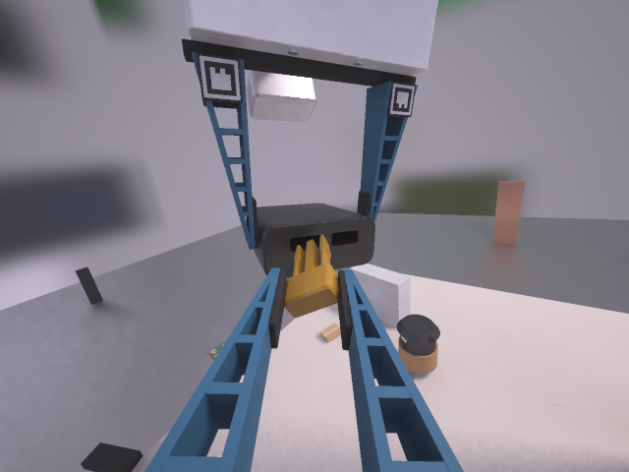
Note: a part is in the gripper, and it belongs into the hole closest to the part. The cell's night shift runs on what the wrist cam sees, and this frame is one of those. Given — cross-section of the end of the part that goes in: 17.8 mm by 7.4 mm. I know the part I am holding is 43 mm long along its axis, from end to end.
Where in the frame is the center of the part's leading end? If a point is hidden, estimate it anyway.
(312, 245)

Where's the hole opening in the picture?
(305, 243)

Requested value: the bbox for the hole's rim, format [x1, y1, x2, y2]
[289, 234, 320, 252]

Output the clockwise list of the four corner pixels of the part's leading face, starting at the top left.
(296, 245), (323, 234), (329, 244), (303, 255)

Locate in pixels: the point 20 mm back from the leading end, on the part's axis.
(312, 267)

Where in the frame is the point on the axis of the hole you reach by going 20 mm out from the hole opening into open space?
(319, 253)

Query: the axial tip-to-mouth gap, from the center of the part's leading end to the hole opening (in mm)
8.2

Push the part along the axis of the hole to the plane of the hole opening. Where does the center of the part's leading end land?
(307, 241)

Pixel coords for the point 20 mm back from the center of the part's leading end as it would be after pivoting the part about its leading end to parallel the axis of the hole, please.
(328, 256)

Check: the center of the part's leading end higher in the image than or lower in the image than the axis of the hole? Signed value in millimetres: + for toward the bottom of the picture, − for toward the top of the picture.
-1.1

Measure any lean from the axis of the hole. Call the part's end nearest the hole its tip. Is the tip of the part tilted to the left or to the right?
The tip is tilted to the right.

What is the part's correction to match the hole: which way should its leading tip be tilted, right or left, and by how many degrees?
Left, 21.6 degrees

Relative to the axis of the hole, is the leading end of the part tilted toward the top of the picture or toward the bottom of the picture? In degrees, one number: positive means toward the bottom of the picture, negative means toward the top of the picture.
-14.5

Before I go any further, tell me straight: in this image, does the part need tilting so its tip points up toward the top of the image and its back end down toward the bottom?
No

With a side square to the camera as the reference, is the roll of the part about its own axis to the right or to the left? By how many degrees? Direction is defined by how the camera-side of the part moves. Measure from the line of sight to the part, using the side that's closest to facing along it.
28.7 deg left

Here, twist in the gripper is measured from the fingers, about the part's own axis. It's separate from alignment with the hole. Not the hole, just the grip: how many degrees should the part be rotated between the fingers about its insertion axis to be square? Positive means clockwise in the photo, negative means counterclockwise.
28.7°

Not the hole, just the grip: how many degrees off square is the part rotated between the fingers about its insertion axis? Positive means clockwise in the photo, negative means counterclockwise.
-28.7°

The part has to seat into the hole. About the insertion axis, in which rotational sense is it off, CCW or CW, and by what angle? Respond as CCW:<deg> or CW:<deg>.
CCW:29.1
